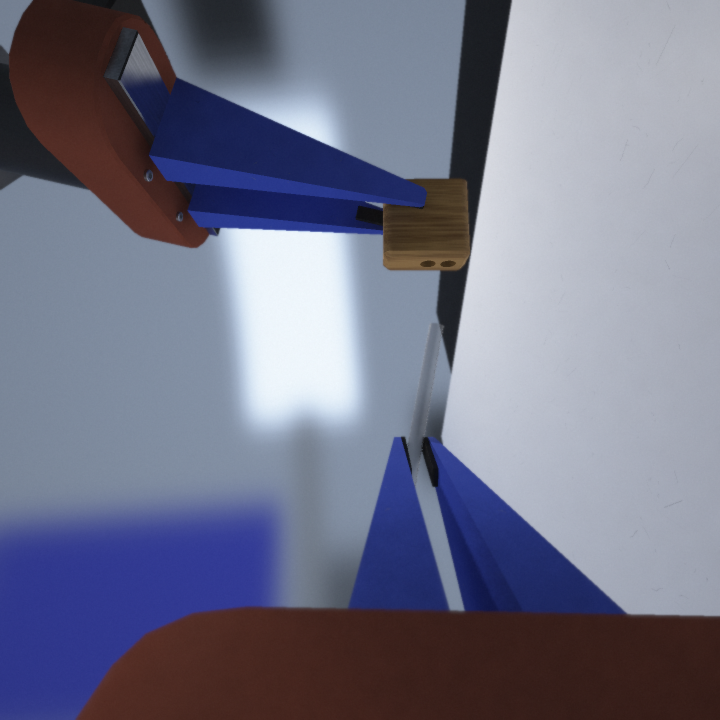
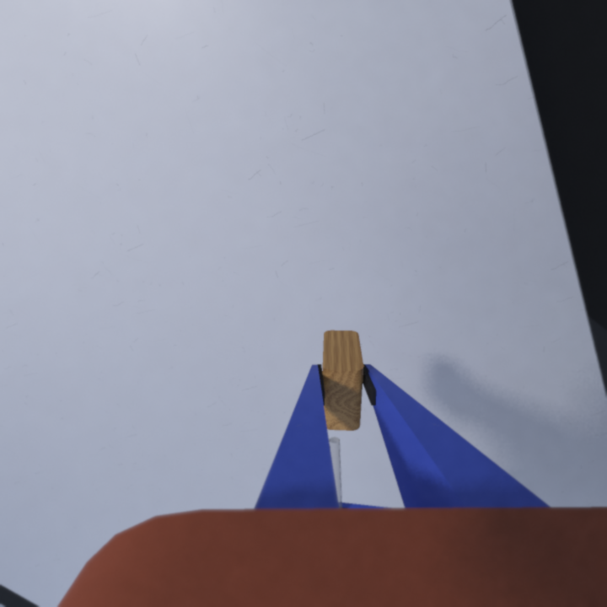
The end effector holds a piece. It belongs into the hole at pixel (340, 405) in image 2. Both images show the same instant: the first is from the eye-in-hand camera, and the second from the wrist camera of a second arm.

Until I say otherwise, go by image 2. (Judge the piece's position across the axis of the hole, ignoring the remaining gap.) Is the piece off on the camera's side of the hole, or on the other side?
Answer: the other side
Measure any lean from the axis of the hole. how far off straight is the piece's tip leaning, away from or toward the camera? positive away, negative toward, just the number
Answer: +11°
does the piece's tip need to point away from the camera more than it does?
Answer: no
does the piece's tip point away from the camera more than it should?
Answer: yes
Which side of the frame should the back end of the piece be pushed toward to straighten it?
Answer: Left
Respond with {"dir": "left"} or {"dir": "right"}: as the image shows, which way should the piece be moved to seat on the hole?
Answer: {"dir": "right"}
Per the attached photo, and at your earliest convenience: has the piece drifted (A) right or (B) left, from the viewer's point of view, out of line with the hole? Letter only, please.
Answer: B
